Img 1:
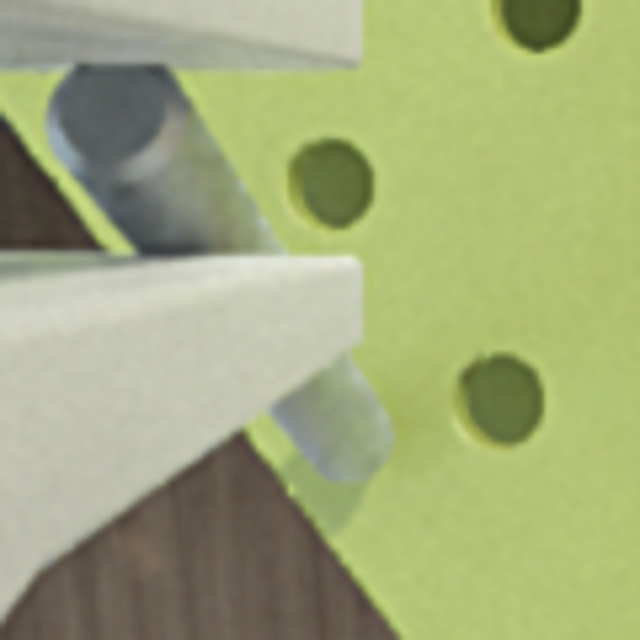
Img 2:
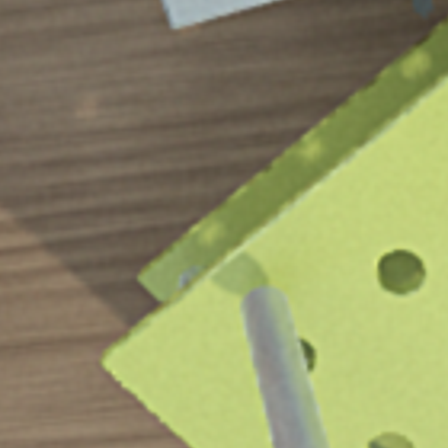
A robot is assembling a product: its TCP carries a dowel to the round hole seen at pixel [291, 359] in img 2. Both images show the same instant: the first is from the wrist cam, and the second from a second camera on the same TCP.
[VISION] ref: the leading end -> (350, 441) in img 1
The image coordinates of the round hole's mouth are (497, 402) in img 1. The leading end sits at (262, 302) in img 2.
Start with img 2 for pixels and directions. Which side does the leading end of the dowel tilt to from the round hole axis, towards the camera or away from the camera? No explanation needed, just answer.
Towards

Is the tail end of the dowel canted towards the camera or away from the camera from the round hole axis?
Away

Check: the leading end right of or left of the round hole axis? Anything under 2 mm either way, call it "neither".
Left

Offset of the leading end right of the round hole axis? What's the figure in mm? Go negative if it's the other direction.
-4.7

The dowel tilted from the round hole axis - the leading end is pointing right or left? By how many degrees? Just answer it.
20° left

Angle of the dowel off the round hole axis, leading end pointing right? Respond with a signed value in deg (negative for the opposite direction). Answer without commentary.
-20

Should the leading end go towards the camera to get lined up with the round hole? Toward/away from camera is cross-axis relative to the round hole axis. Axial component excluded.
No

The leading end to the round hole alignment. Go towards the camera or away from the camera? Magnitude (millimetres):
7.3 mm away
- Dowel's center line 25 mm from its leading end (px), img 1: (279, 343)
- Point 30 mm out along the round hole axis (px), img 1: (321, 456)
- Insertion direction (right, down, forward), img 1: [0.24, 0.00, 0.97]
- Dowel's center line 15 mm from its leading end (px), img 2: (287, 392)
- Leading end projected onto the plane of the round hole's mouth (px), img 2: (265, 292)
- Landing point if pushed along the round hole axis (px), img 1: (361, 437)
